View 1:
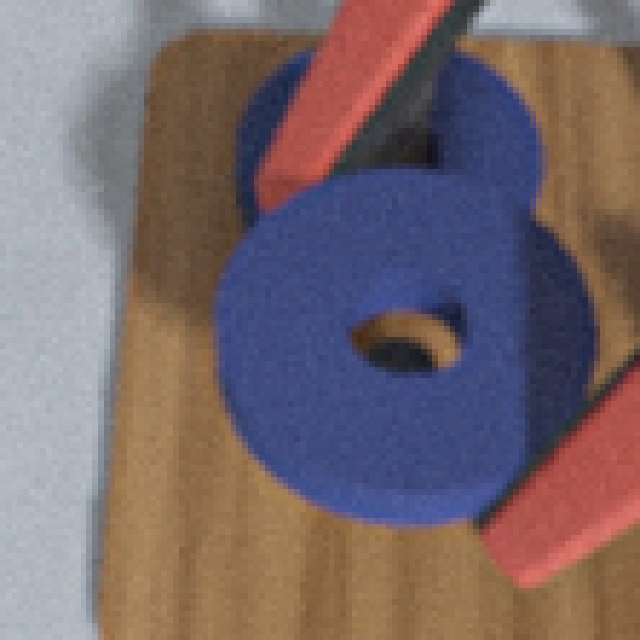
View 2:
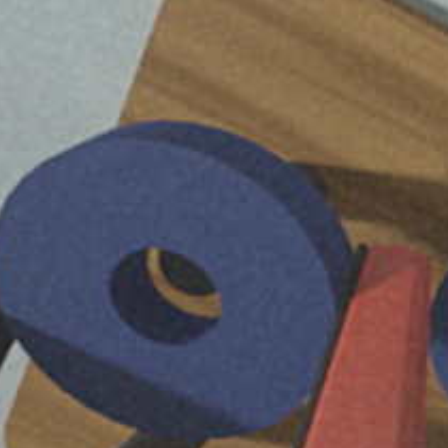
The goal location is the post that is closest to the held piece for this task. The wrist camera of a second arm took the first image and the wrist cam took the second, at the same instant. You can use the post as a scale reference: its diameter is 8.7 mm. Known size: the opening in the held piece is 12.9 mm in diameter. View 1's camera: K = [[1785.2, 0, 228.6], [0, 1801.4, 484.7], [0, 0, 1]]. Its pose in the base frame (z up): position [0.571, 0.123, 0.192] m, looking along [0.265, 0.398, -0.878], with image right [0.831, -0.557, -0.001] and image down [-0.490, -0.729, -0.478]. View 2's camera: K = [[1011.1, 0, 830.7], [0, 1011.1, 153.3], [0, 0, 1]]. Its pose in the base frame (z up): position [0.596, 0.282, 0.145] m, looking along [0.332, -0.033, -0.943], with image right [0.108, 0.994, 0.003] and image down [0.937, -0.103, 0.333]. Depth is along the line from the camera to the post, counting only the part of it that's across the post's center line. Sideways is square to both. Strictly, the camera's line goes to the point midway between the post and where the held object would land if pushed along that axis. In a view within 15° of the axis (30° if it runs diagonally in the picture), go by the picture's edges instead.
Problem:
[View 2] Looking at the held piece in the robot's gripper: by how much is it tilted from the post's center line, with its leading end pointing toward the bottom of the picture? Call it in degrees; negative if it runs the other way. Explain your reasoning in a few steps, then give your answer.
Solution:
Leading end at (201, 270)
10 mm back along its center line: (150, 309)
If it were straight, that would be at (150, 309)
The difference has a component of 0.1 px toward the bottom of the picture
At about 9.14 px/mm, that's 0.1 / 9.14 = 0.0 mm
Its tail end leans asin(0.0 / 10) = 0° that way
Answer: 0
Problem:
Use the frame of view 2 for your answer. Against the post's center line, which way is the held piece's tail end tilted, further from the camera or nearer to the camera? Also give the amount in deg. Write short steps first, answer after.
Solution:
If it were straight, the held piece would be seen about 40° from end-on
It's seen about 40° from end-on
Its tail end leans 40 - 40 = 0°
Answer: 0 deg
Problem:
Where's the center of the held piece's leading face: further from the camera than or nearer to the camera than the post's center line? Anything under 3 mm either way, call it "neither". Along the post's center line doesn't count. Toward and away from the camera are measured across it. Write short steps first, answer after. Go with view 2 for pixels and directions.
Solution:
View 2: leading end at (201, 270), post at (192, 265)
View 1: leading end at (400, 361), post at (400, 371)
Let g be the gap along the axis, d the offset away from view 2's camera, and s the offset downward in view 2
s ≈ 1.0 mm
In view 2 it looks -0.3 mm out along the axis: 0.64 g + 0.76 d = -0.3
In view 1 it looks -0.2 mm across the axis (right is positive): 0.96 d + 0.29 s = -0.2
Solving: g = 0.1 mm, d = -0.5 mm
Answer: neither
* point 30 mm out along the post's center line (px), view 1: (428, 195)
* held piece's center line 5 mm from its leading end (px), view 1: (404, 335)
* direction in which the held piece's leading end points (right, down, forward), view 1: [0.00, 0.48, 0.88]
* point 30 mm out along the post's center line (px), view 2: (9, 401)
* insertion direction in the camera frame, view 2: [0.00, -0.33, 0.94]
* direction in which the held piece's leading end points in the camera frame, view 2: [0.00, -0.33, 0.94]
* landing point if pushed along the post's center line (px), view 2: (201, 270)
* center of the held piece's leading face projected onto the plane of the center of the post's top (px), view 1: (400, 362)
